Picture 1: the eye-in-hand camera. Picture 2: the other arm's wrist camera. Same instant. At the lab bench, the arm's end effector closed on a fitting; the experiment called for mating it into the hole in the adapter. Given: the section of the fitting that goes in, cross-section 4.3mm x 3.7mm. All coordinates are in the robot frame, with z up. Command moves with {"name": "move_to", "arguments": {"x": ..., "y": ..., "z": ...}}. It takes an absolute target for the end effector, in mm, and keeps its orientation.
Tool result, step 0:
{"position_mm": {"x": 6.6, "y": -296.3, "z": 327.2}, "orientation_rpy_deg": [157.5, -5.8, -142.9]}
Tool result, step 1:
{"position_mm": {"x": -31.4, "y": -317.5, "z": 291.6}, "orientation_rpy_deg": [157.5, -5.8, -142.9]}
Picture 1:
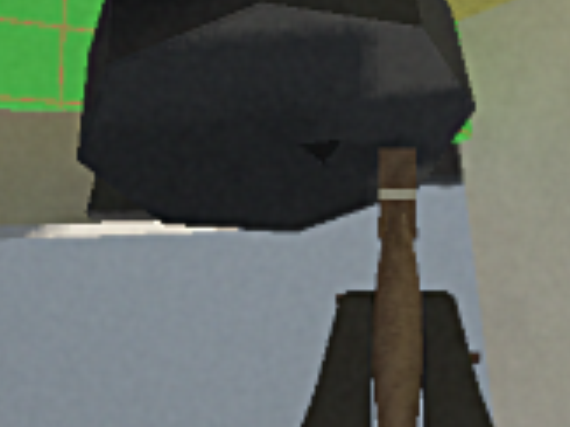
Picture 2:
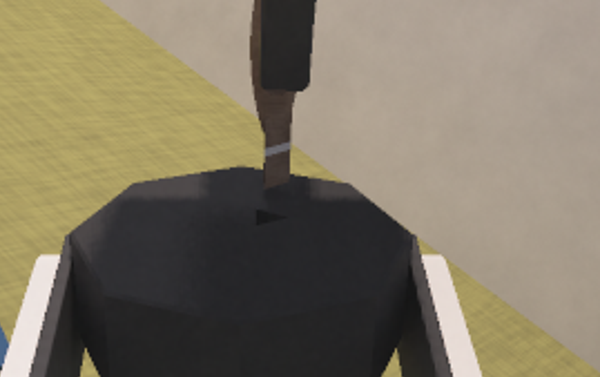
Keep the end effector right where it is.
{"name": "move_to", "arguments": {"x": -31.4, "y": -317.5, "z": 291.6}}
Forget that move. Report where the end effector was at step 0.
{"x": 6.6, "y": -296.3, "z": 327.2}
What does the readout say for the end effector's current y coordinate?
-317.5 mm
